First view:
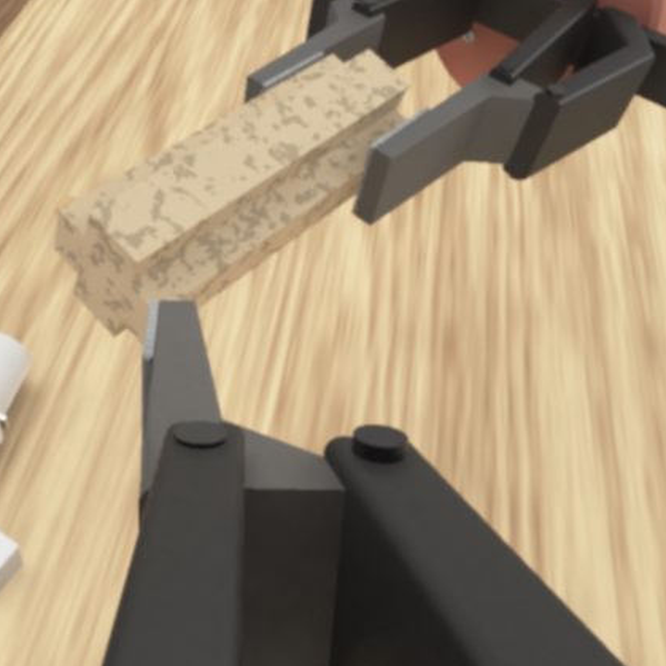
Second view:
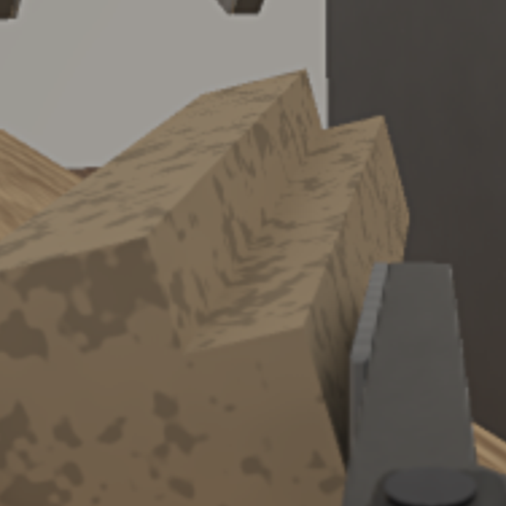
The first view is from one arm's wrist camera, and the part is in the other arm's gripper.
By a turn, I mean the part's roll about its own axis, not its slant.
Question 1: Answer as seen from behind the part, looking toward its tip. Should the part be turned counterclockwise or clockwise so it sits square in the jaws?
clockwise
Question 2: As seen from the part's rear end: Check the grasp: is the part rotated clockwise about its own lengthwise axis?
no
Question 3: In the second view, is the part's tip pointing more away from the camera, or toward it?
away
